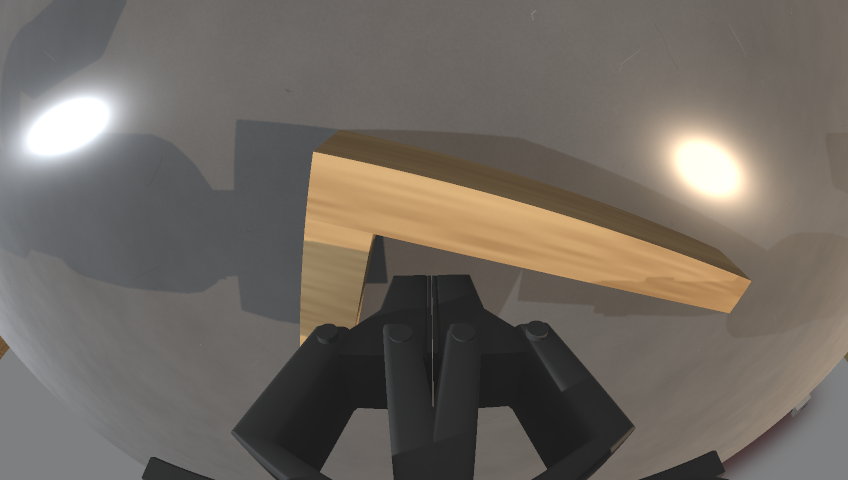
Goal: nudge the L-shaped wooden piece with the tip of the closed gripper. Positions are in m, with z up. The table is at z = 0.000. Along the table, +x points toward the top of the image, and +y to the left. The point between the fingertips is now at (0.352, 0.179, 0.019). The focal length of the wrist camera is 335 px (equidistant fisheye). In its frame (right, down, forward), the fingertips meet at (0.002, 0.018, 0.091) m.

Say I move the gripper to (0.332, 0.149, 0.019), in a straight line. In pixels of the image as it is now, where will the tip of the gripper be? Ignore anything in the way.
(524, 349)

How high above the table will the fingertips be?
0.019 m

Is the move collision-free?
Yes

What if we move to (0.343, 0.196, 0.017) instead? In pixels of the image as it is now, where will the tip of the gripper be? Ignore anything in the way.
(375, 323)

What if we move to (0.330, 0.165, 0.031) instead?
(477, 383)

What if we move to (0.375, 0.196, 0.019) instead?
(362, 227)

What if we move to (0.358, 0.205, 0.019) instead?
(336, 285)

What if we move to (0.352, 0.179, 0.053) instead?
(433, 415)
